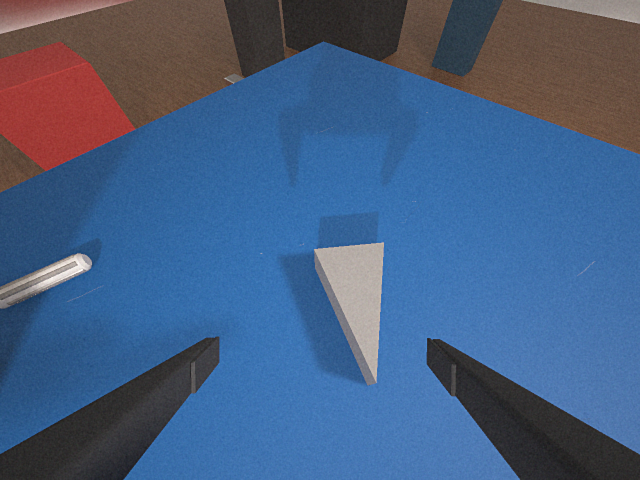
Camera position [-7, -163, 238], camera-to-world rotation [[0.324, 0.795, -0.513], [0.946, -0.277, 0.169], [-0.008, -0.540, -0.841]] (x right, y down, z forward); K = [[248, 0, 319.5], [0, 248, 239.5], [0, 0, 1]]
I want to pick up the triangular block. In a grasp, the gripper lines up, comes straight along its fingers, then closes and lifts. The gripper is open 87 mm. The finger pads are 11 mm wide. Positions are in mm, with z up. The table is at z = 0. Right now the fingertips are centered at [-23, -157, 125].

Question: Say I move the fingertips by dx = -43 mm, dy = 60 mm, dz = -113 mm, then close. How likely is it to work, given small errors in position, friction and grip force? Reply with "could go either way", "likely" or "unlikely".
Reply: likely

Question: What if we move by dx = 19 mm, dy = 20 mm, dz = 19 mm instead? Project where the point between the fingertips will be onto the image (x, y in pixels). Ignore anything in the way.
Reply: [399, 379]

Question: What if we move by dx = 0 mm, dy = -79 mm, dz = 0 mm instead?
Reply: [118, 426]

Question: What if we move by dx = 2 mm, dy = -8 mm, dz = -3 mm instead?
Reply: [307, 362]

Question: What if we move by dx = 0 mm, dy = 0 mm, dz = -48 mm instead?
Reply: [322, 363]
